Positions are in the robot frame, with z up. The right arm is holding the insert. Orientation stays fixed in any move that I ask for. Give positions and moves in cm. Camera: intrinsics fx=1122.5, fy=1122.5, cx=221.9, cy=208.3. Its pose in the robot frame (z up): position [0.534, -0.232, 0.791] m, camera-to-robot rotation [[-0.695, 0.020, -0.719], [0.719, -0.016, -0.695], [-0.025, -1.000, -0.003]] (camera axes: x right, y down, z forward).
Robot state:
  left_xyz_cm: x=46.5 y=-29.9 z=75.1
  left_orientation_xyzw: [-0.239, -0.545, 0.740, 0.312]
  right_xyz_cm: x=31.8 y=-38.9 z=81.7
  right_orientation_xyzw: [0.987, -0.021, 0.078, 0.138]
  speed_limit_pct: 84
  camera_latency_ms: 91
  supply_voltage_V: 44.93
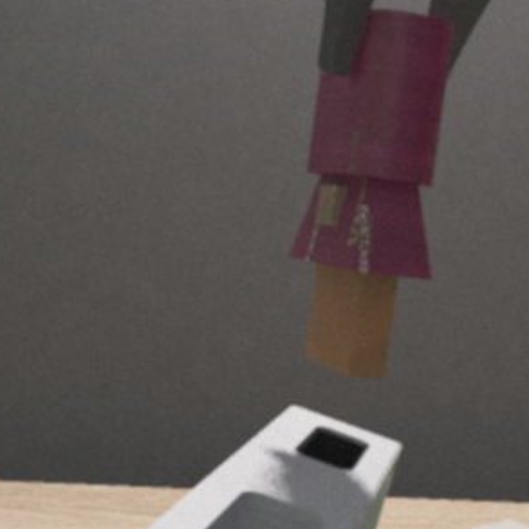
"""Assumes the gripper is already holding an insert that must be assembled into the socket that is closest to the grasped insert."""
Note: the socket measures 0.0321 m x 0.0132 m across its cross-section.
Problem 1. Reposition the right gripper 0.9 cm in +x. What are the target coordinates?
x=32.7 y=-38.9 z=81.7

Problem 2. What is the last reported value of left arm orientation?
[-0.239, -0.545, 0.740, 0.312]
